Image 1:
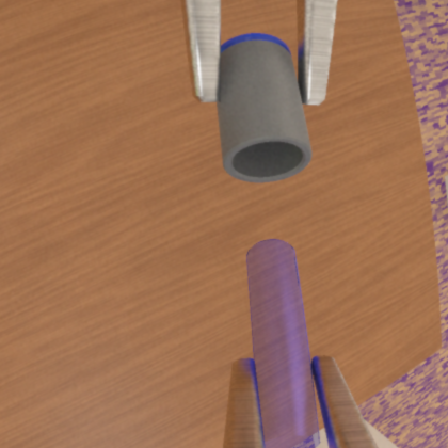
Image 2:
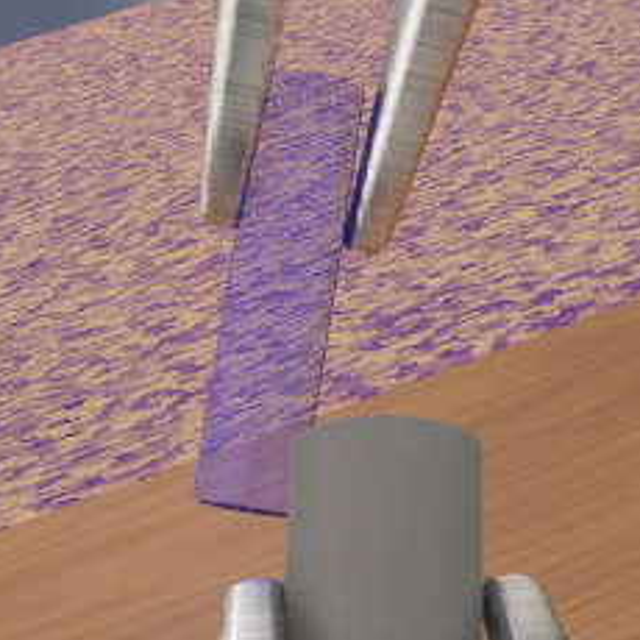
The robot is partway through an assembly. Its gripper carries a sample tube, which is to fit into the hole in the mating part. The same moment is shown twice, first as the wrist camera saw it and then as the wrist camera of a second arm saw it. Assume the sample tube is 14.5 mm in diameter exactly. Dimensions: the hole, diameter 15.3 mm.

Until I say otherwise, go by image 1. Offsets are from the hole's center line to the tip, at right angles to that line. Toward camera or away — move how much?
45.5 mm toward the camera.
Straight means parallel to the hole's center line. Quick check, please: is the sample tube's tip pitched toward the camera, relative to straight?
No
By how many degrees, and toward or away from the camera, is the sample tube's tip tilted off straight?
19 degrees, away from the camera.
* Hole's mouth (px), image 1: (267, 162)
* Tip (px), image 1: (270, 253)
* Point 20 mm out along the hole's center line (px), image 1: (279, 249)
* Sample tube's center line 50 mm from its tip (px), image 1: (287, 415)
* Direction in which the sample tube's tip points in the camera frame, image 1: [-0.01, -0.80, 0.60]
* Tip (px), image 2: (245, 509)
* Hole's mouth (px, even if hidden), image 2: (386, 445)
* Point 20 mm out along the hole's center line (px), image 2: (387, 263)
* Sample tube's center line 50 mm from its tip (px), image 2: (304, 139)
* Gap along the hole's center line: 4.3 mm
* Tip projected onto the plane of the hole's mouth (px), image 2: (243, 540)
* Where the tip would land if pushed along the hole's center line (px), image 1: (268, 240)
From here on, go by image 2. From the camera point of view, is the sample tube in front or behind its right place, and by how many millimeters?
Behind, 42.8 mm
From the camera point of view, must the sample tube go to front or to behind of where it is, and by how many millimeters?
To front, 42.8 mm
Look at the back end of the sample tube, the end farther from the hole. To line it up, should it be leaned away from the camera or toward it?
Away
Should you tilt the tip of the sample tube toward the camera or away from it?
toward
